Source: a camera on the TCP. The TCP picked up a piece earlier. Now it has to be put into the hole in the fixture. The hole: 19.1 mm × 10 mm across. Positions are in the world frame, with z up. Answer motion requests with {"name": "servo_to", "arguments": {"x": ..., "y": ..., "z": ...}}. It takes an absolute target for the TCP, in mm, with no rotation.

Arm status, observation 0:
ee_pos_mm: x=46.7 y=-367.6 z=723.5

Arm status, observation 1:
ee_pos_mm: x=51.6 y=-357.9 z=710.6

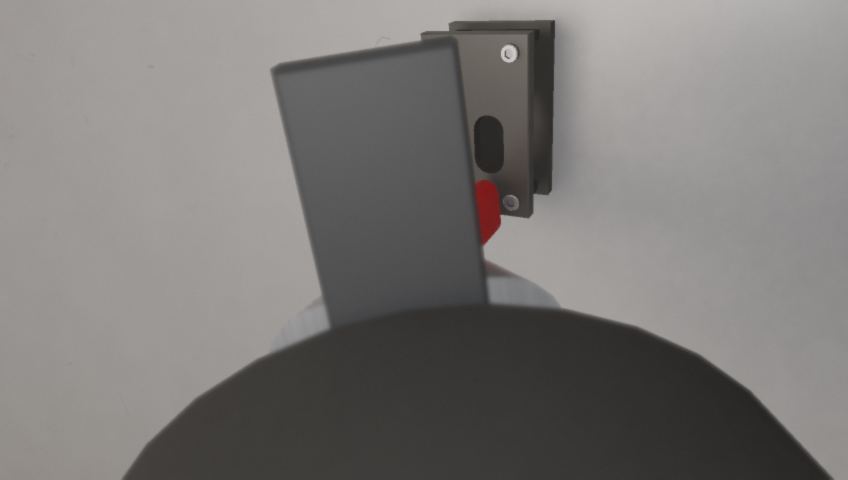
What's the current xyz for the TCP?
x=51.6 y=-357.9 z=710.6
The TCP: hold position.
{"name": "servo_to", "arguments": {"x": 51.6, "y": -357.9, "z": 710.6}}
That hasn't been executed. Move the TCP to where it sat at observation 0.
{"name": "servo_to", "arguments": {"x": 46.7, "y": -367.6, "z": 723.5}}
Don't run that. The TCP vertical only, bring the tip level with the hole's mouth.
{"name": "servo_to", "arguments": {"x": 51.6, "y": -357.9, "z": 704.7}}
